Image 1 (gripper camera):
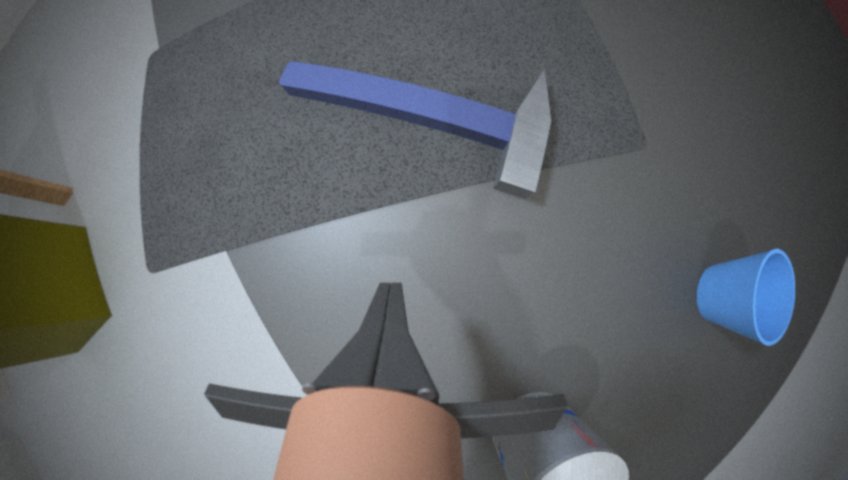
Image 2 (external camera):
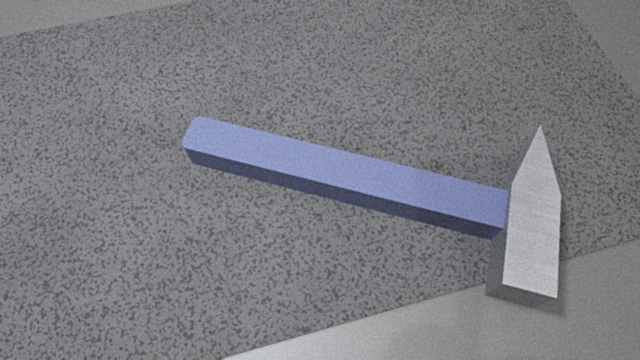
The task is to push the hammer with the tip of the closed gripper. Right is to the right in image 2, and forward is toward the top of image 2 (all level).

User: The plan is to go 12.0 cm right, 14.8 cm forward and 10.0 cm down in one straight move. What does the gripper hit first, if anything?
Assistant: The hammer
